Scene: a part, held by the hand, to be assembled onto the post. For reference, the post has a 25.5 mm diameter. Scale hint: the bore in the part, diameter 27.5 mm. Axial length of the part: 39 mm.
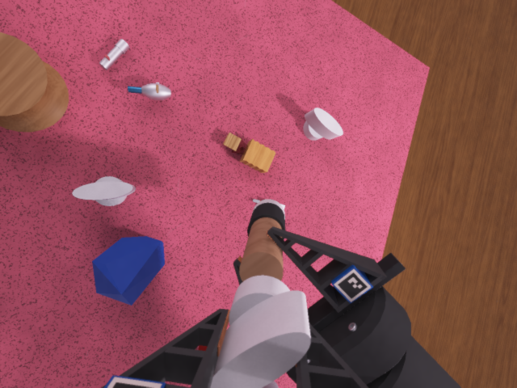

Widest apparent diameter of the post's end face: 44 px
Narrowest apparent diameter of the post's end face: 39 px
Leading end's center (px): [263, 301]

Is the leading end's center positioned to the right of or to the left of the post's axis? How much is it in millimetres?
3 mm right
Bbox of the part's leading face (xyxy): [234, 275, 293, 326]
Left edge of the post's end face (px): [239, 269]
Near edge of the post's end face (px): [263, 252]
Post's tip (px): [261, 272]
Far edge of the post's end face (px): [259, 291]

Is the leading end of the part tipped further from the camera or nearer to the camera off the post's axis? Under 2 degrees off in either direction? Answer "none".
none

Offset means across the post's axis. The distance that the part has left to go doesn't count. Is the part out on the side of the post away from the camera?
Yes
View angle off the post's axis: 31 degrees
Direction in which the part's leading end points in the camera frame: [0.10, -0.24, 0.96]
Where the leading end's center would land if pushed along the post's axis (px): [265, 284]
